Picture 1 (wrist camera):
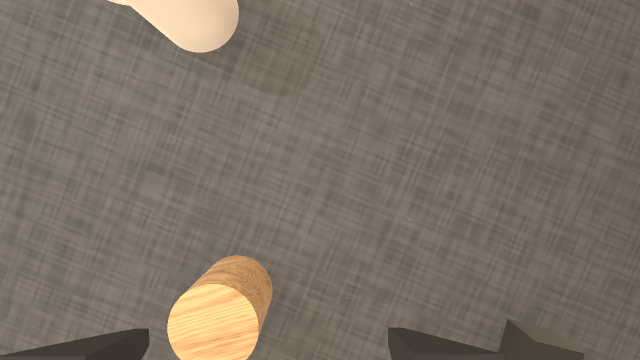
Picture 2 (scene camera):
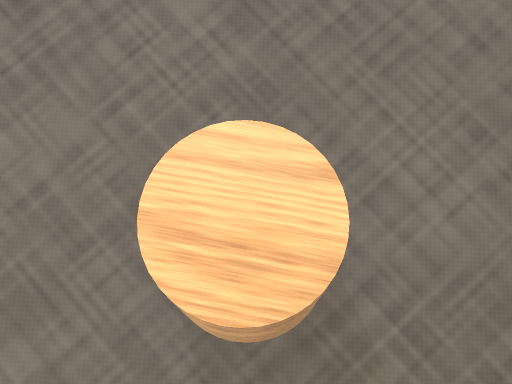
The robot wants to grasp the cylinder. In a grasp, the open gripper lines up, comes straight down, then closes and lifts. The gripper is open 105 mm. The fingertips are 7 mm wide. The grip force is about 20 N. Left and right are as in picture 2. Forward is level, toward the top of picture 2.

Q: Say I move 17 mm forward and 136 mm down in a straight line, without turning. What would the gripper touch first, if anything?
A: Nothing
